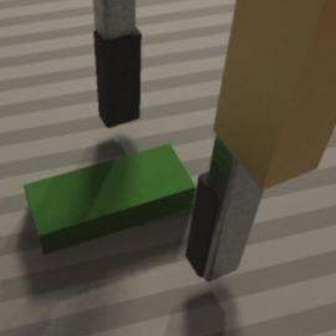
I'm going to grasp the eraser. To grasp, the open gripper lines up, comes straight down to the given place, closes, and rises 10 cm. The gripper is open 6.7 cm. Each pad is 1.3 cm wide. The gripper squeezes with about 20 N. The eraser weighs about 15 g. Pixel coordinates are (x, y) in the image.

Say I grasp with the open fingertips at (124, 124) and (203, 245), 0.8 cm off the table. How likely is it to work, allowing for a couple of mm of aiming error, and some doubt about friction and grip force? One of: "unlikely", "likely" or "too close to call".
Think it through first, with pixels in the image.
Way in: clear.
The fingers overlap it by 0.5 cm from their tips.
Width at the pads: 2.4 cm
Once gripped, the pads press on it head-on.
Weight: about 15 g
Center of mass: (109, 196), 2.1 cm horizontally from the middle of where it's gripped
The pads can hold that.
Answer: likely
